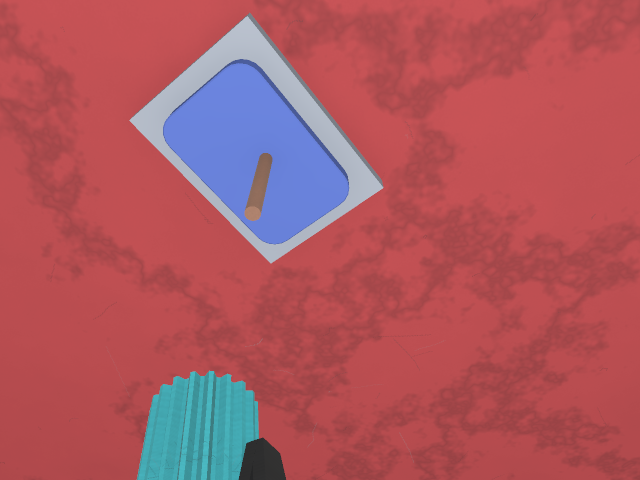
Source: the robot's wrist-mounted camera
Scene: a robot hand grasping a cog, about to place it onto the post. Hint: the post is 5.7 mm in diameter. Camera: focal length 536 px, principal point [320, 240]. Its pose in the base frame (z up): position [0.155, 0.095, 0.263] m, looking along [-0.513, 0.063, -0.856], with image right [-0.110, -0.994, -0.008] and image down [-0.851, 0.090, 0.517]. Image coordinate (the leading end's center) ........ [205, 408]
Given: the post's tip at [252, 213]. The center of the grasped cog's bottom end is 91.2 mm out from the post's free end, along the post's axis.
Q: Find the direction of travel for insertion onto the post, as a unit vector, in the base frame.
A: [0.00, 0.00, -1.00]
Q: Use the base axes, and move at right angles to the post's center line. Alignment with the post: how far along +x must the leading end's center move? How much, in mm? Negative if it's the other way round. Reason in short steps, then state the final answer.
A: Move right ≈ 0.0 mm, along [-0.37, -0.93, 0.00]
Move farther from the camera ≈ 6.0 mm, along [-0.93, 0.37, 0.00]
x: 0.0 × -0.37 + 6.0 × -0.93 = -5.6 mm
=> -5.6
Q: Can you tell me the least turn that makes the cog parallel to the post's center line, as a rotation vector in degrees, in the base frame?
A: [-7, 2, 0]
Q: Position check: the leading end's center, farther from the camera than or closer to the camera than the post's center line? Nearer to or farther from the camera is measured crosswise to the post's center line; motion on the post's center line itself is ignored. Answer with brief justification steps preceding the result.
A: Leading end at [205, 408], post at [252, 213]
Gap along the axis ≈ 91.2 mm
Pushed straight on, it lands at [256, 198]
Its miss has a component of 15.3 px closer to the camera
Scale that way ≈ 2.55 px/mm
Offset = 15.3 / 2.55 = 6.0 mm
=> Closer
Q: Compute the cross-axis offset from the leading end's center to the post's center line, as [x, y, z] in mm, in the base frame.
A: [-5.6, 2.2, 0.0]
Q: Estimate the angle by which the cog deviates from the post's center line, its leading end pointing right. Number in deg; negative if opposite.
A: -7
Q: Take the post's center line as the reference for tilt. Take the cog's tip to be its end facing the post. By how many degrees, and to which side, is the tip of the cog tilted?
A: 7° to the left
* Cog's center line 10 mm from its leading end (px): [201, 452]
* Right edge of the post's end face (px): [260, 215]
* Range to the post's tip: 18.8 cm
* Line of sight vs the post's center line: 29°
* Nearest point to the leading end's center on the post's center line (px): [200, 428]
